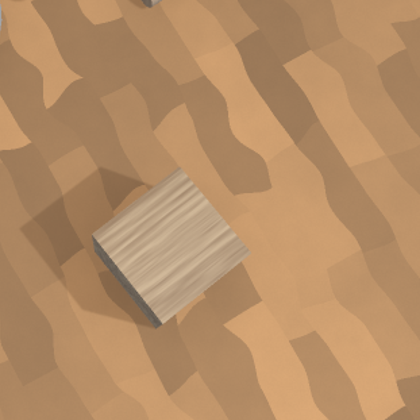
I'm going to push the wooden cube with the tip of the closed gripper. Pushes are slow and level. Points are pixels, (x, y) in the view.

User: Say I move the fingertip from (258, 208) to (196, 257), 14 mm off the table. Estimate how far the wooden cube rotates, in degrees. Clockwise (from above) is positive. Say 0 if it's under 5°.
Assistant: 27
